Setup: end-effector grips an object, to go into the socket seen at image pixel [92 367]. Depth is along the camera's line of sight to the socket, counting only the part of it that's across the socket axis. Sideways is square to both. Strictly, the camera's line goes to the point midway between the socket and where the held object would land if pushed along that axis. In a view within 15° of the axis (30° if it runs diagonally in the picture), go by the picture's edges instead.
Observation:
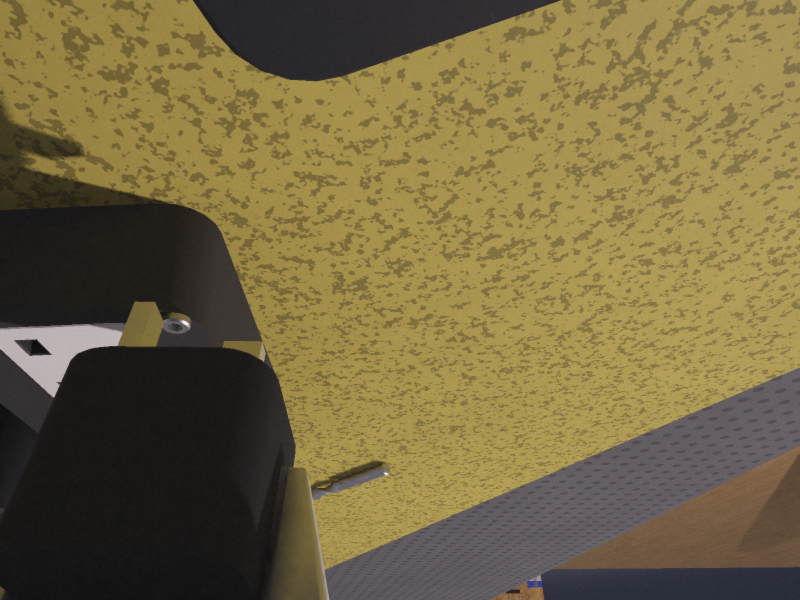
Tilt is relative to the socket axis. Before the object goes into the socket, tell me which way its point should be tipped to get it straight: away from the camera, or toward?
Toward
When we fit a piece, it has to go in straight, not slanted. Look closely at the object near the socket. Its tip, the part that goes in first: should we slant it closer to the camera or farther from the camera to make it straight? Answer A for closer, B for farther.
A
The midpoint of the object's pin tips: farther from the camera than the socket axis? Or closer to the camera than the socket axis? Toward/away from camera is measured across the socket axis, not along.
Closer
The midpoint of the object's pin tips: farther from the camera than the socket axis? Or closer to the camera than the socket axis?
Closer
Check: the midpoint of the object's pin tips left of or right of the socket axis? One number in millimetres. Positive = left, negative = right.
-24.0
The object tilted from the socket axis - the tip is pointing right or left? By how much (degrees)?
7 degrees right
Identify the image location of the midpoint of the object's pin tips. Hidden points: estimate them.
(210, 345)
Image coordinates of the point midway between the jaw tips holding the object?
(182, 470)
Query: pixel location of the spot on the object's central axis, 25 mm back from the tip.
(181, 451)
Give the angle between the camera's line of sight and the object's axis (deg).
54
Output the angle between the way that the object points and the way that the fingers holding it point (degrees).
0
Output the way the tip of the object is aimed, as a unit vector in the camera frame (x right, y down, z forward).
[0.02, -0.74, 0.67]
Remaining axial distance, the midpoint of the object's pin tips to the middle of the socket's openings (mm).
9.4 mm
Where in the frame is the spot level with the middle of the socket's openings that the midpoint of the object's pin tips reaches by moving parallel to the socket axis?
(214, 307)
